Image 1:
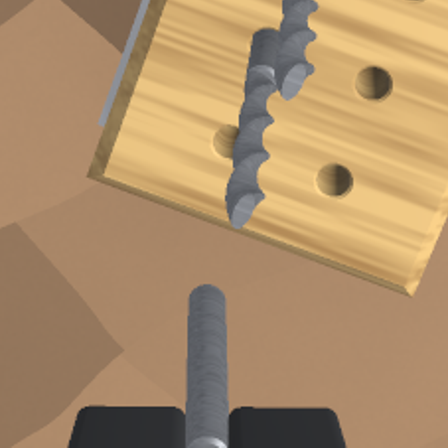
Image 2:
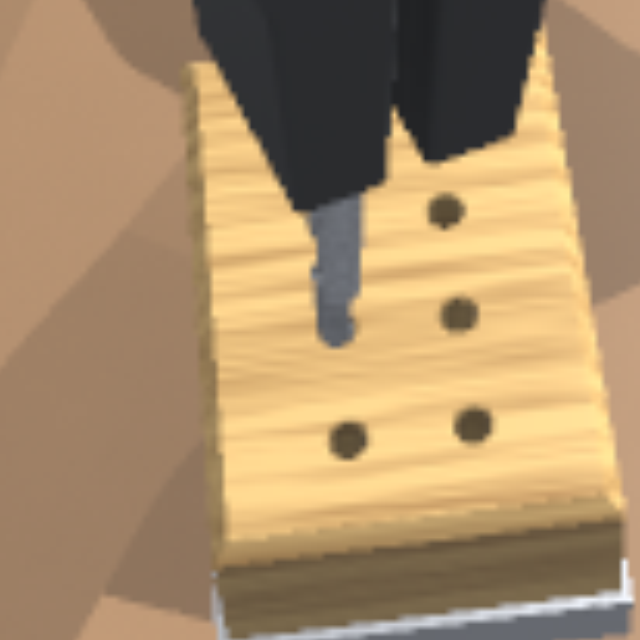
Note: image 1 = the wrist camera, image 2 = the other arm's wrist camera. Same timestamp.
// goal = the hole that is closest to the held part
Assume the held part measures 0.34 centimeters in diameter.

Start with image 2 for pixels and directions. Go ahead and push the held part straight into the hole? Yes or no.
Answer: No. Tilt the held part's back end 4.5 degrees to the left, pivoting on its leading end. Move the held part 0.0008 m to the left and 0.0019 m further from the camera. Then guide it straight in.
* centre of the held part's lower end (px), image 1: (207, 299)
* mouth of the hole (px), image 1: (229, 143)
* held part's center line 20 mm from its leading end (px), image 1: (207, 423)
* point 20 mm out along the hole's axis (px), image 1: (215, 223)
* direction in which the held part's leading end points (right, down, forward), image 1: [0.02, -0.21, 0.98]
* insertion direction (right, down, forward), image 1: [0.11, -0.21, 0.97]
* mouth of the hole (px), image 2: (346, 439)
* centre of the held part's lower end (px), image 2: (339, 291)
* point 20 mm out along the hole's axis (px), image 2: (335, 338)
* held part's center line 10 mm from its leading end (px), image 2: (342, 226)
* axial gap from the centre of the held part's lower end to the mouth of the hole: 0.0315 m
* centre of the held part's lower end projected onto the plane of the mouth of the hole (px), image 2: (357, 456)
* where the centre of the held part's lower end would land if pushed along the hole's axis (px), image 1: (231, 161)
